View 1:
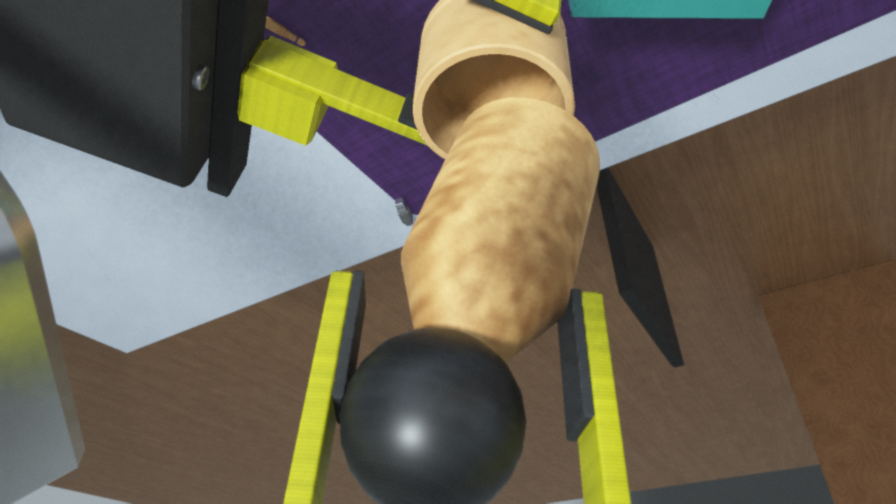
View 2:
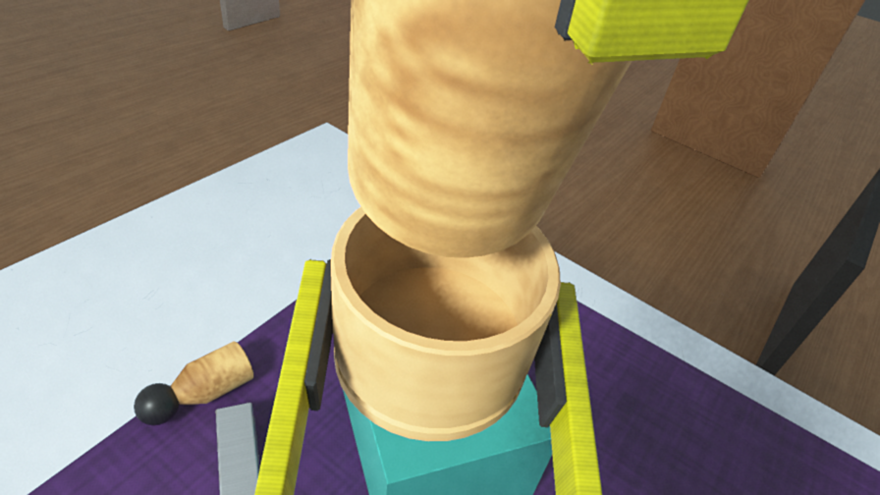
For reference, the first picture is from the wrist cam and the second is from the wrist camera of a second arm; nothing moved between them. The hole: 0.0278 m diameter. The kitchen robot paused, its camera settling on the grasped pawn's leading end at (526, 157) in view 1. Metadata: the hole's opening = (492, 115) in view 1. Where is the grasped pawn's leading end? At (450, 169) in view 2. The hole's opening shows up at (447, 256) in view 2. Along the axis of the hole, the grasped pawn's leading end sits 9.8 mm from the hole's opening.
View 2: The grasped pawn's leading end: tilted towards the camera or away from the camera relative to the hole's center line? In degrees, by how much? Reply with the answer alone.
15° away
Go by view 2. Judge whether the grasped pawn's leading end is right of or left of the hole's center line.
Left
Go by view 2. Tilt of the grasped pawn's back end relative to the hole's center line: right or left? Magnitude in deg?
4° right
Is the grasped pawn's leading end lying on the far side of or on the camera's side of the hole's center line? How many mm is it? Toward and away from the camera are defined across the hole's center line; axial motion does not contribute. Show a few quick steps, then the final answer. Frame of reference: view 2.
View 2: leading end at (450, 169), hole at (447, 256)
View 1: leading end at (526, 157), hole at (492, 115)
Let g be the gap along the axis, d the offset away from view 2's camera, and s the offset to the right in view 2
s ≈ -1.5 mm
In view 2 it looks 11.4 mm out along the axis: 0.7 g + 0.72 d + 0.01 s = 11.4
In view 1 it looks 6.3 mm across the axis (right is positive): 0.87 d - 0.5 s = 6.3
Solving: g = 9.7 mm, d = 6.4 mm
=> 6.4 mm to the far side
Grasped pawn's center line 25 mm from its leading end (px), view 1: (491, 256)
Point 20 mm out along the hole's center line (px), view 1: (492, 191)
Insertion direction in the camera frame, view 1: [0.05, -0.80, 0.60]
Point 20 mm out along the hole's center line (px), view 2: (469, 133)
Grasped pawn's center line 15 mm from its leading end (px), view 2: (473, 87)
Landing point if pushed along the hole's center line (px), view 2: (442, 223)
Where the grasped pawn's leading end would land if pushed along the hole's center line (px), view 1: (525, 122)
